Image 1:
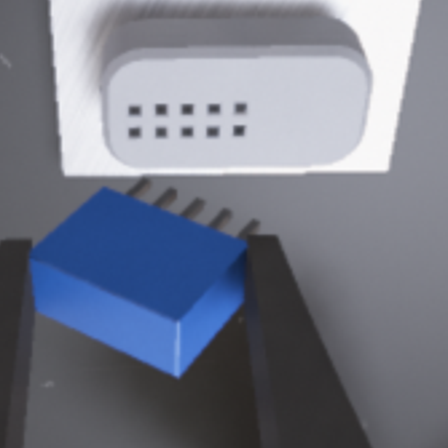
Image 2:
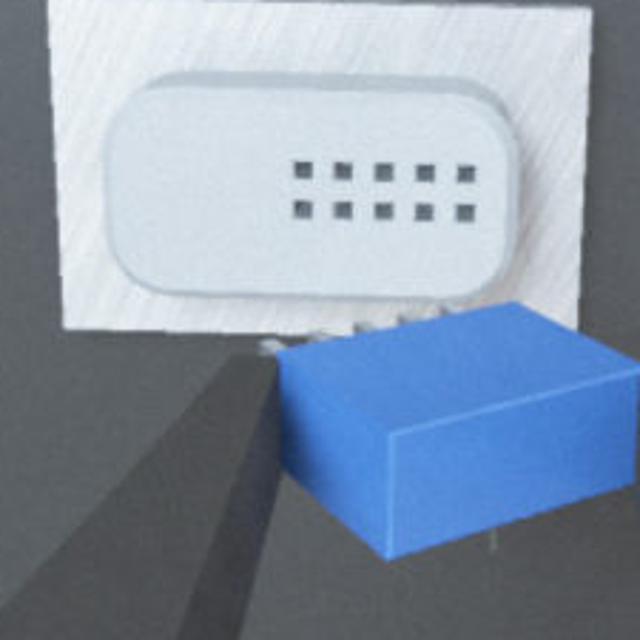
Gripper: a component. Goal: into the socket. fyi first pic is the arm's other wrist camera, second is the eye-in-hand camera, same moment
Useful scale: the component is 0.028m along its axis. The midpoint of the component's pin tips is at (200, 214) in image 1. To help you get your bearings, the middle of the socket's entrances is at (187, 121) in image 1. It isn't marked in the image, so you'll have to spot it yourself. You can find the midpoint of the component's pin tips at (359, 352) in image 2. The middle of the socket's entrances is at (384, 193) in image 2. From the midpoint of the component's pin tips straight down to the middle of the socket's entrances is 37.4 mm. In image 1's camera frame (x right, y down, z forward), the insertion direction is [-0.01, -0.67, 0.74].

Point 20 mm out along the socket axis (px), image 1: (192, 181)
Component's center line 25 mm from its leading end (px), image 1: (112, 303)
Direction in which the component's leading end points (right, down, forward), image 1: [0.55, -0.57, 0.61]
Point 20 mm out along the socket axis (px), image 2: (373, 242)
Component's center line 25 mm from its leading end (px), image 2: (503, 446)
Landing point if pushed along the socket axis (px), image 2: (382, 238)
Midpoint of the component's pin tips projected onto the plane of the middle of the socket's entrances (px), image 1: (188, 94)
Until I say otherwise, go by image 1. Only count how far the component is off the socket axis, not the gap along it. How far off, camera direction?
6 mm too close to the camera.
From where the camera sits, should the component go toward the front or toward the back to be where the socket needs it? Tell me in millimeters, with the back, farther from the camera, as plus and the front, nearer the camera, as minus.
+6 mm
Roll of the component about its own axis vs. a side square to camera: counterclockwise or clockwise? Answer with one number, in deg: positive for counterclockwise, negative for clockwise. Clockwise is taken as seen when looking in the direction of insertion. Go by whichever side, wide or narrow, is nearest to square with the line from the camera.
32
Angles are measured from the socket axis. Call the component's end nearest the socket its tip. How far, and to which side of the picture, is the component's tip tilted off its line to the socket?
34° to the right
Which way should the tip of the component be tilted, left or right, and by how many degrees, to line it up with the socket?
Left, 34 degrees
